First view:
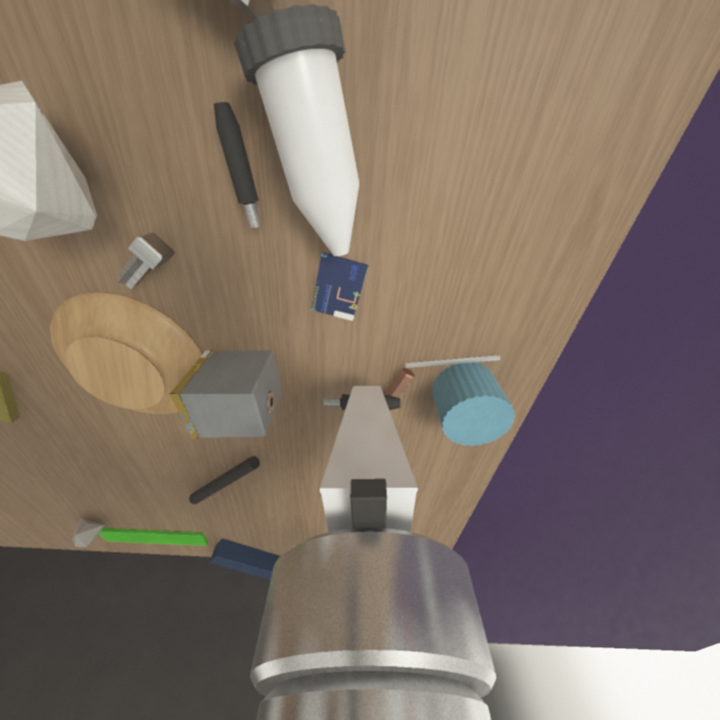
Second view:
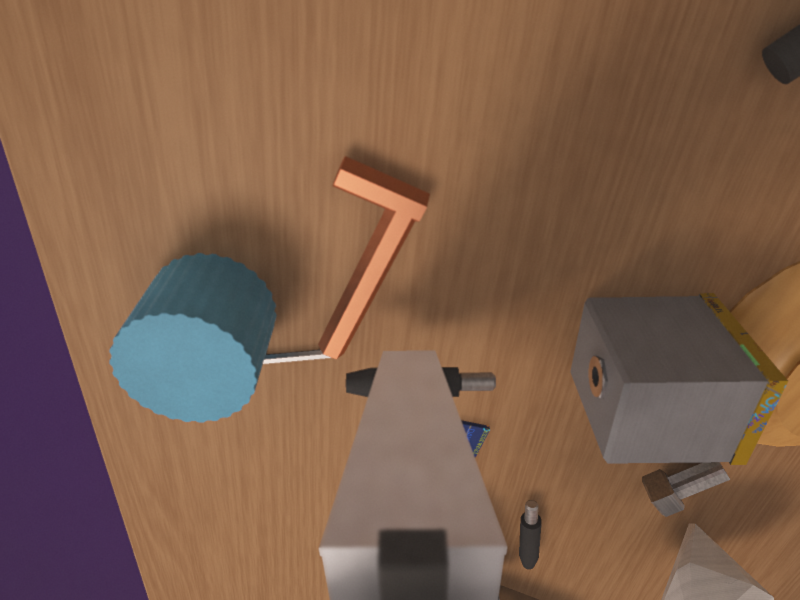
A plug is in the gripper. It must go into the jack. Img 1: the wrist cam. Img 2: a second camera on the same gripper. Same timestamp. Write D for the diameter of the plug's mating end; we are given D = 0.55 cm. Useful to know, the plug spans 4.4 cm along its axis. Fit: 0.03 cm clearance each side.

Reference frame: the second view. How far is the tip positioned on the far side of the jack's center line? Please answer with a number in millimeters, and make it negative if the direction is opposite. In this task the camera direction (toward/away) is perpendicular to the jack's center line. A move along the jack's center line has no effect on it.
0
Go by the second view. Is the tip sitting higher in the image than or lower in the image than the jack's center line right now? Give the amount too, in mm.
Lower, 1 mm
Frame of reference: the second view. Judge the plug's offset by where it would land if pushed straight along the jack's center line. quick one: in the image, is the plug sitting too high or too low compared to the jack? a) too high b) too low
b
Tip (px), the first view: x=322, y=401
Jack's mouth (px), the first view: x=271, y=401
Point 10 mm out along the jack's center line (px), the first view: x=288, y=401
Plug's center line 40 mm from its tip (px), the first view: x=392, y=402
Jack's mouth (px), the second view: x=595, y=376
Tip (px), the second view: x=494, y=381
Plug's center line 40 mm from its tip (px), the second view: x=360, y=382
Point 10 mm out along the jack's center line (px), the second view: x=561, y=377
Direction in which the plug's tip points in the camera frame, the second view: [1.00, -0.01, 0.01]
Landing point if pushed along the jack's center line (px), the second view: x=595, y=380
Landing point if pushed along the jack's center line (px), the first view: x=270, y=401
